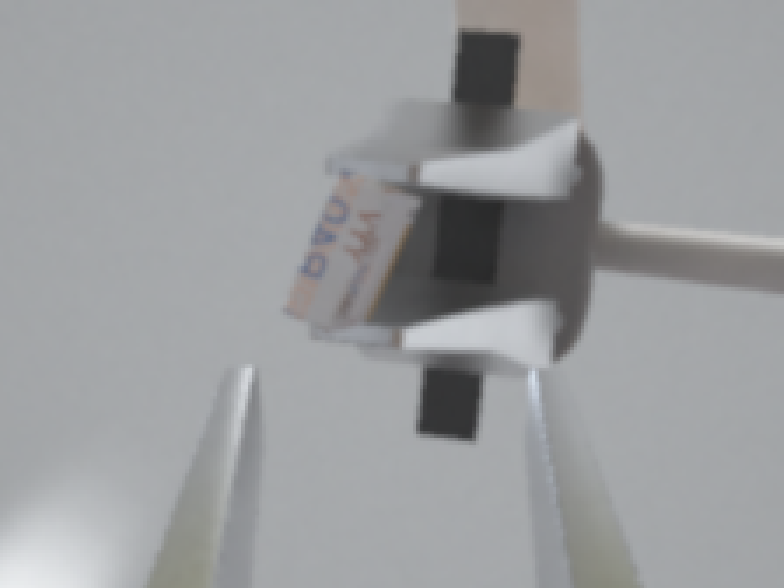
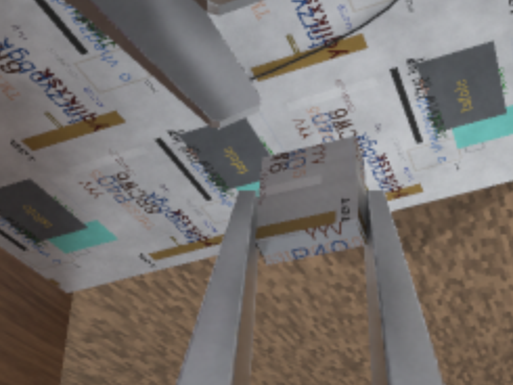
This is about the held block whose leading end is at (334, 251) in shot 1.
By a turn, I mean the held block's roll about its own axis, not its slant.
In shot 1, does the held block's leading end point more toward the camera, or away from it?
toward

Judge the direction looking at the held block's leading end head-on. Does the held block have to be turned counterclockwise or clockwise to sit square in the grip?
counterclockwise

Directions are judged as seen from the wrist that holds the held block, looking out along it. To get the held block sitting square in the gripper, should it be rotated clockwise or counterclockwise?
clockwise
